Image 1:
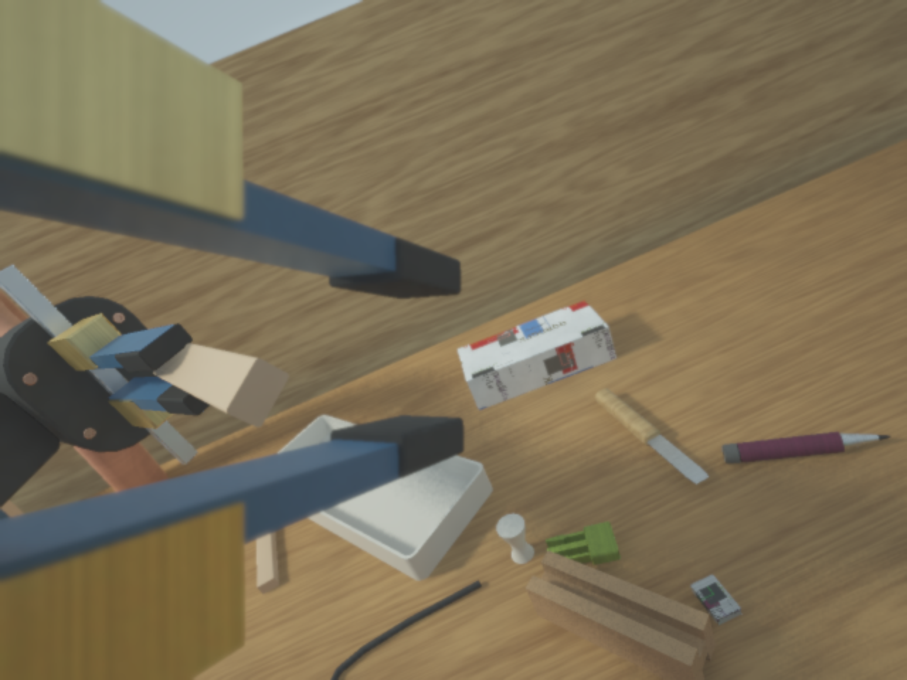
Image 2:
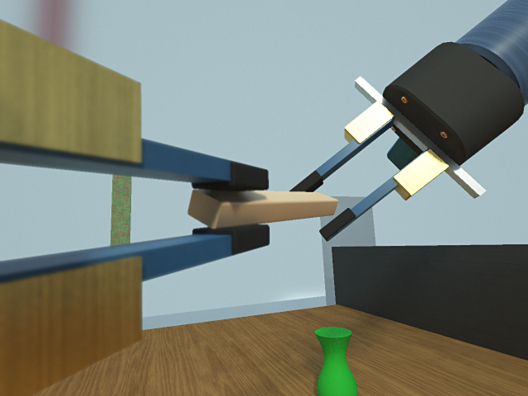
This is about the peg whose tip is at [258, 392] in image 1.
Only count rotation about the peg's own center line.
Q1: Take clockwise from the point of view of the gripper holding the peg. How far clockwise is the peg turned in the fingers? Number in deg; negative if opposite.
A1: +21.3

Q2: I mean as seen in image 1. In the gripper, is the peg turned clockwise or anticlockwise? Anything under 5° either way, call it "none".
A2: anticlockwise

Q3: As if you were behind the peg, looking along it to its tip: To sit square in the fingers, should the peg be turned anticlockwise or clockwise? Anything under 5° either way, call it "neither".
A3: anticlockwise

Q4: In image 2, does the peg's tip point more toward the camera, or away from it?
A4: away
